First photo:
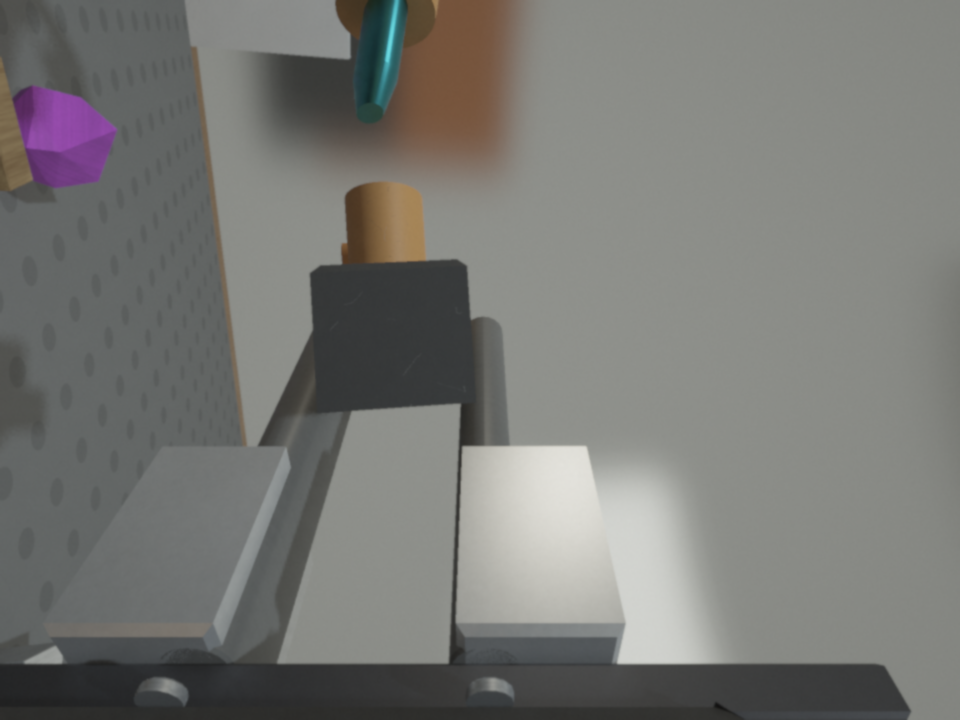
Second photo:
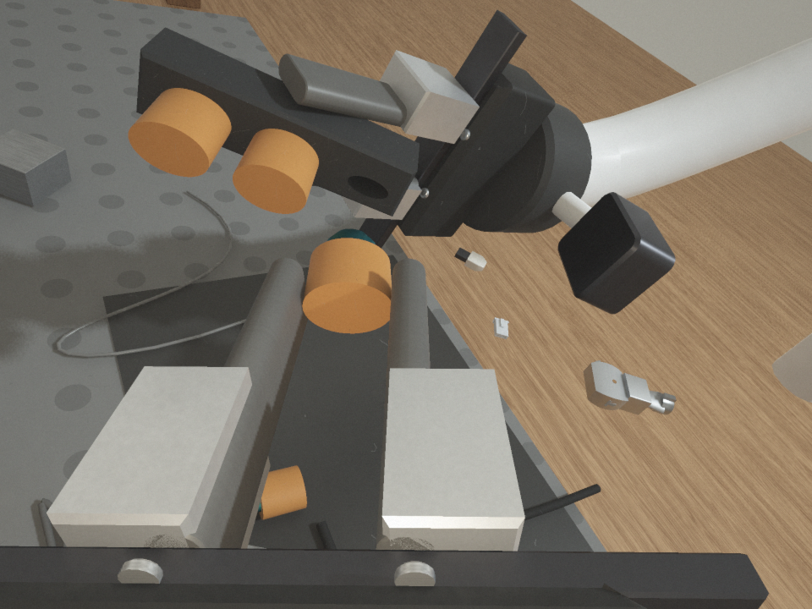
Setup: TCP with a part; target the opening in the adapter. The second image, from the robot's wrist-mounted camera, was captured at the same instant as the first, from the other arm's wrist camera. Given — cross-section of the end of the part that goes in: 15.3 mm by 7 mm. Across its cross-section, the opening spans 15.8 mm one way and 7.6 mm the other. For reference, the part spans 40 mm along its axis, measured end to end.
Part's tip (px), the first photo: (369, 113)
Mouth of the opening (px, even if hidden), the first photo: (379, 278)
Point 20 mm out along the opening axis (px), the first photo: (372, 158)
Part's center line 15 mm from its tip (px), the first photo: (383, 27)
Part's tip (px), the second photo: (351, 234)
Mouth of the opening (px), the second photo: (368, 187)
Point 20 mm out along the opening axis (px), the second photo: (361, 220)
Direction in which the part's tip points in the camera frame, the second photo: [-0.06, -0.59, 0.80]
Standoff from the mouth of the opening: 28.7 mm
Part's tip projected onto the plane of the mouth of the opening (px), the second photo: (362, 185)
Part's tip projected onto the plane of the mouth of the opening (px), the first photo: (379, 280)
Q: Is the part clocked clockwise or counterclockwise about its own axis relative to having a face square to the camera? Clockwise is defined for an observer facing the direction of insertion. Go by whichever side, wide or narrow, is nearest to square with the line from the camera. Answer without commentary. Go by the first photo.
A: Counterclockwise
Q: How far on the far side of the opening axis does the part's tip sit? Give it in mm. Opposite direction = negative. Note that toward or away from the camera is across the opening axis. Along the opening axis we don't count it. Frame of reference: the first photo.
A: 2.2
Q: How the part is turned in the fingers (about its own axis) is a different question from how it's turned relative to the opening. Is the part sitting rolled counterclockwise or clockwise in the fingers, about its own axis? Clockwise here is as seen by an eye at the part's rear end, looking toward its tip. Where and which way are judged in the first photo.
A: Clockwise
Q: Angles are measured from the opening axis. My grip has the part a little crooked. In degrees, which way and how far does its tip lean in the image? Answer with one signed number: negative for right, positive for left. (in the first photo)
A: 11.9°
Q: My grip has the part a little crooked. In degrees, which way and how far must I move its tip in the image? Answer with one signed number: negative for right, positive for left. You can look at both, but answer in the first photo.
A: -11.9°
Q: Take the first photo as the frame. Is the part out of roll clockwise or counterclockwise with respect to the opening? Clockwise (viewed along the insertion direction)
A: Counterclockwise
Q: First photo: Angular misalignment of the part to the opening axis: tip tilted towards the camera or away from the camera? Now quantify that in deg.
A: Away, 2.9°
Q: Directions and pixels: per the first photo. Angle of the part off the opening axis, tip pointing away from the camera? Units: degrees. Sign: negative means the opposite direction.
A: 2.9
